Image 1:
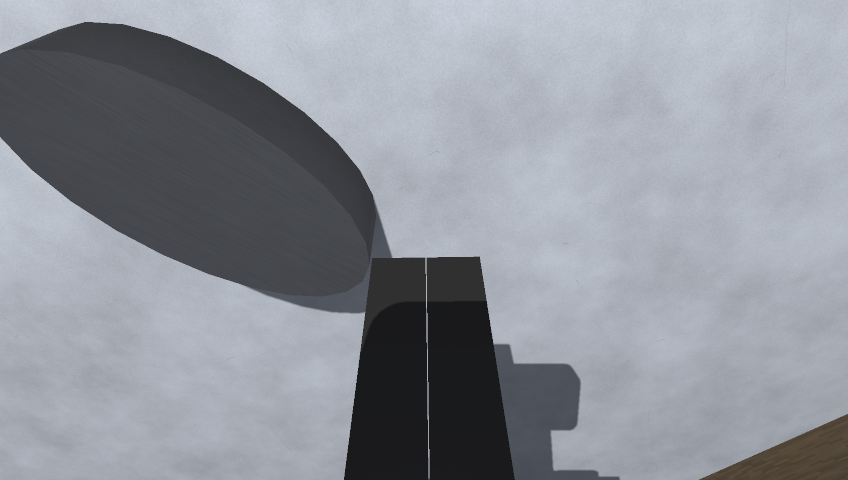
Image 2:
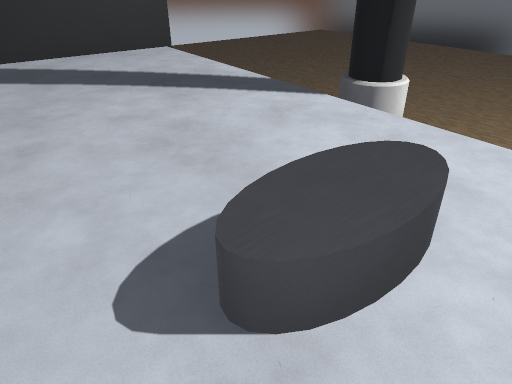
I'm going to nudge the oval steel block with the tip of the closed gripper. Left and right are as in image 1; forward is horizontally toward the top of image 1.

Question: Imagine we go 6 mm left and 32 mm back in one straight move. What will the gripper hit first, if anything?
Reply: Nothing
